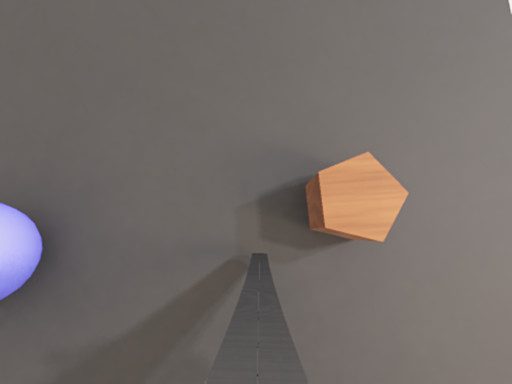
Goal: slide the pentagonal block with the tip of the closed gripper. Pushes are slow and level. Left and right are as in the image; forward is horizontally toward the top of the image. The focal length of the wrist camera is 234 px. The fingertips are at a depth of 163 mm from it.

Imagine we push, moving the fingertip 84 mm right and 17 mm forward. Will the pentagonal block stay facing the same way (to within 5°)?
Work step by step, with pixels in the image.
The push goes from (259, 257) to (378, 232).
In the image, it goes mostly right.
The center of mass is at (347, 201). Projected to the push's height, it's at (342, 202).
The push's line passes below the center of mass.
Pushing right, below the center of mass, turns it counterclockwise.
Answer: No

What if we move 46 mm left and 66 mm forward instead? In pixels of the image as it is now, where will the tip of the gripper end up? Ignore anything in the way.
(197, 166)

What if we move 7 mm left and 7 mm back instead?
(248, 268)

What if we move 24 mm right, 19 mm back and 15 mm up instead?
(298, 292)

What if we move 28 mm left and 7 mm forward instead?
(218, 247)
